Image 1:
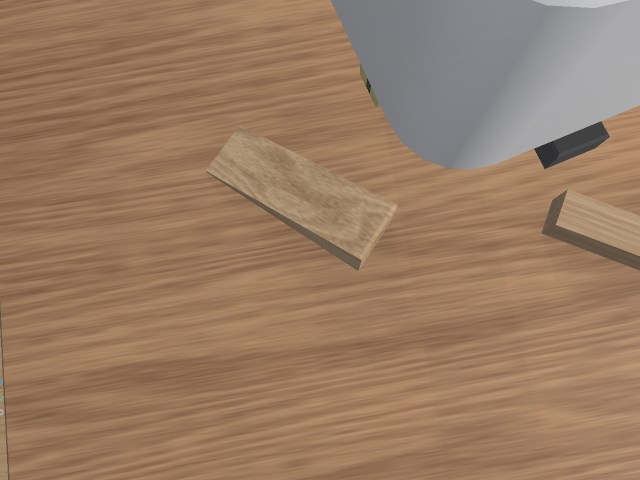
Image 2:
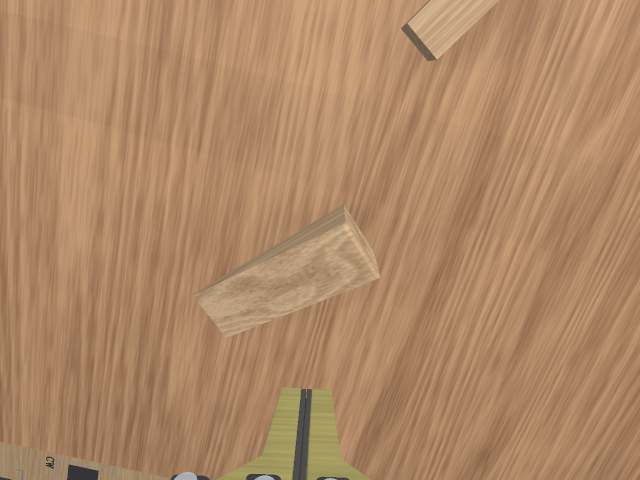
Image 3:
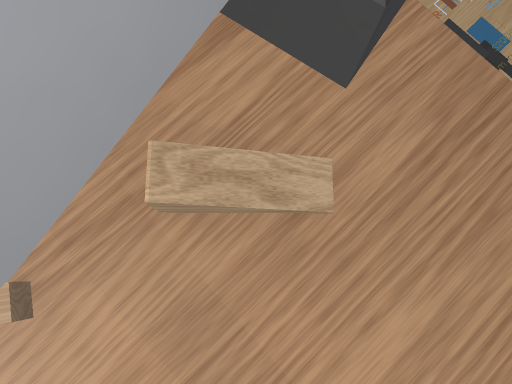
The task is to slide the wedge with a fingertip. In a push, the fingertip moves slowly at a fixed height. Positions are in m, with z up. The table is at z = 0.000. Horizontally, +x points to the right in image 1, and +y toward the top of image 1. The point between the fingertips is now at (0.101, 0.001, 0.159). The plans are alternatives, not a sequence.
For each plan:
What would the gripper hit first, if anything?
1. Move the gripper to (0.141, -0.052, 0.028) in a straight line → Nothing
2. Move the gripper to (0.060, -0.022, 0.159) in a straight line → Nothing
